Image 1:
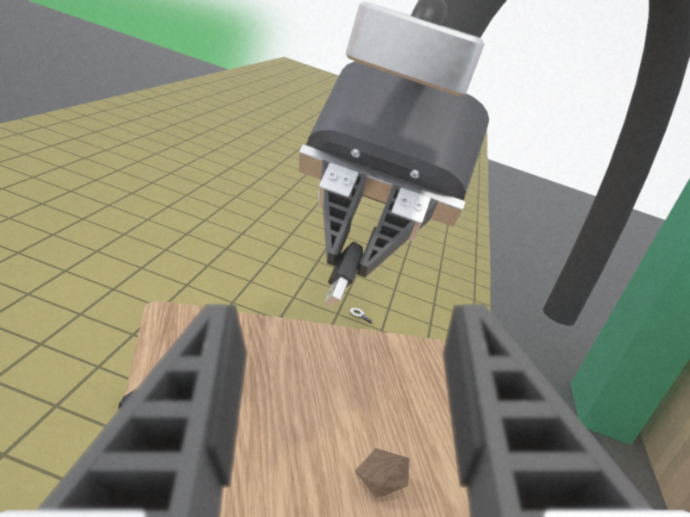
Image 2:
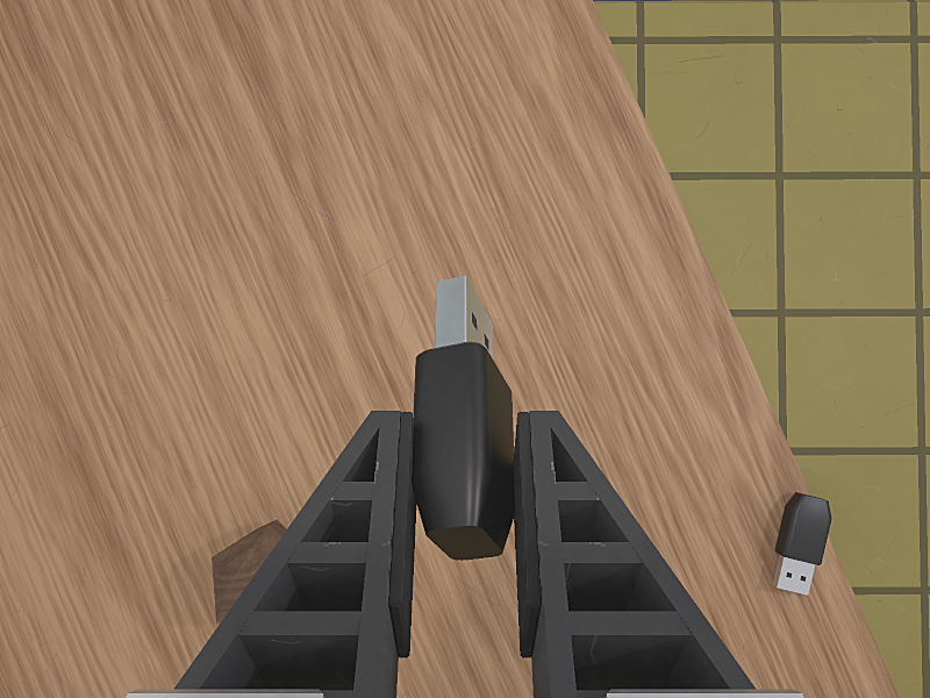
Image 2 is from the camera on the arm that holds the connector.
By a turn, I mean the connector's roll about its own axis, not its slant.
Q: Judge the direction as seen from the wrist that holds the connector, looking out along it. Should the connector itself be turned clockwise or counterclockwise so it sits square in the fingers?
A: clockwise
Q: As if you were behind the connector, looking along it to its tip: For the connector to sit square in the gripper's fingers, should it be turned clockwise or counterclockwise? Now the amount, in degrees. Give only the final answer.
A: clockwise, 19°
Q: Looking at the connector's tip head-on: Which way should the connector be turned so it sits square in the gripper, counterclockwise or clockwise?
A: counterclockwise
